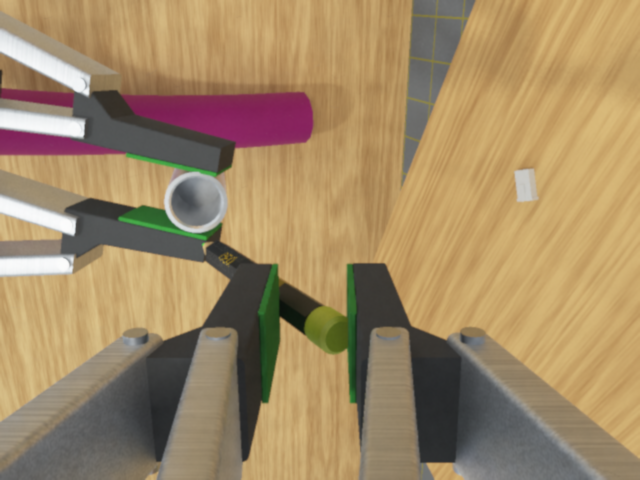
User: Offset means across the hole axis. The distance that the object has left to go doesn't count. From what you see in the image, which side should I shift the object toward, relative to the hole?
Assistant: The left
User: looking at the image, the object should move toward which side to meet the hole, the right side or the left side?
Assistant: the left side
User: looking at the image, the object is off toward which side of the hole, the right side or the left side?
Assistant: the right side
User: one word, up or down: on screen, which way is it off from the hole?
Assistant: down
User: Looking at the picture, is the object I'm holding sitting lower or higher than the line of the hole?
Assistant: lower
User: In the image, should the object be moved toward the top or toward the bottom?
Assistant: Top
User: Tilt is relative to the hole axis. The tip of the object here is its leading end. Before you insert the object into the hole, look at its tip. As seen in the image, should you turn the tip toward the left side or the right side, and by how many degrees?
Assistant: The right side, 20 degrees
